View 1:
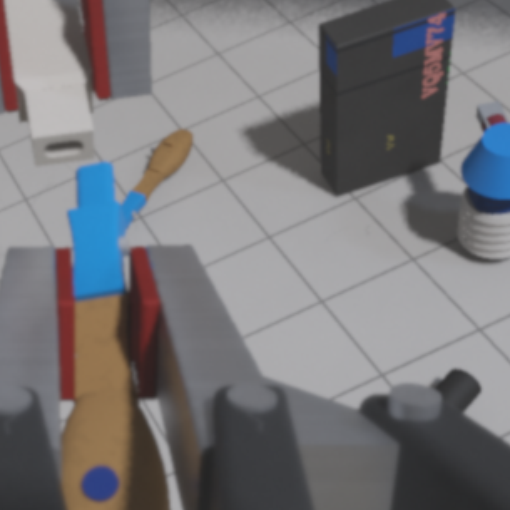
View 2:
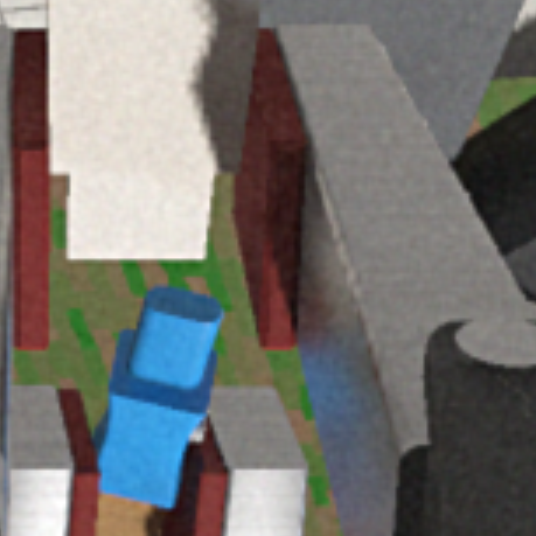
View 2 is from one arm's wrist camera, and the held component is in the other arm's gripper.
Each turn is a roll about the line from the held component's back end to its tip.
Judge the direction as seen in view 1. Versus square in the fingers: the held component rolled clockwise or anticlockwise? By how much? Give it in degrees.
15° anticlockwise
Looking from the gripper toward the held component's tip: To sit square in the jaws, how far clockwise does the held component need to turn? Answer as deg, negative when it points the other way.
15
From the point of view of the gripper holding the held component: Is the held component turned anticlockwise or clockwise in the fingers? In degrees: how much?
15° anticlockwise
